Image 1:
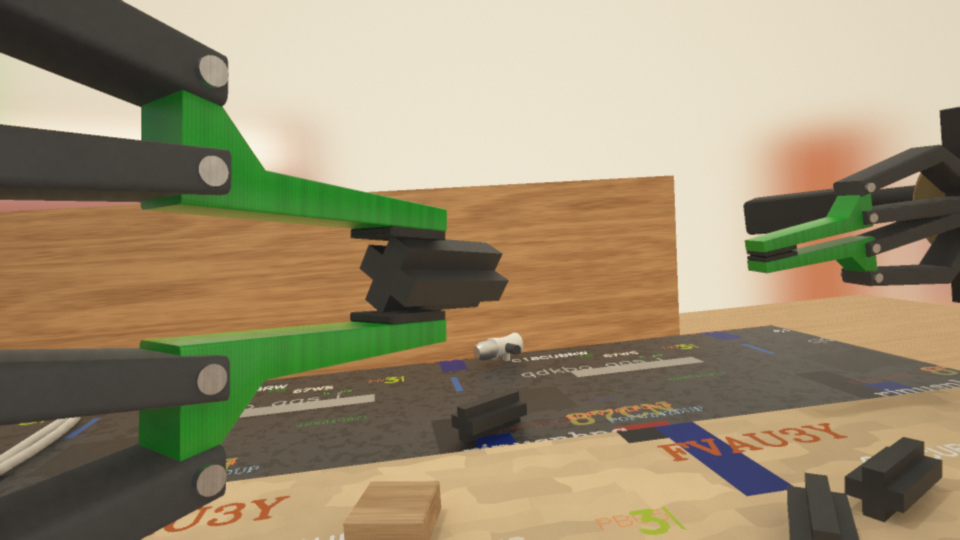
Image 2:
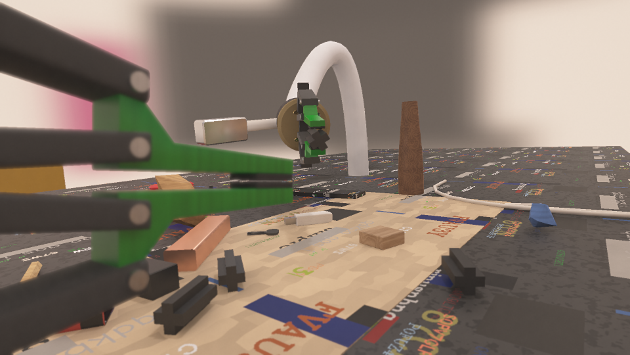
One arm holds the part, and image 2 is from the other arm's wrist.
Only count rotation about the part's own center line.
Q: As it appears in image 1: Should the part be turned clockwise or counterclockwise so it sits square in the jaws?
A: counterclockwise
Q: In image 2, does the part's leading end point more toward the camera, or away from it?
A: toward
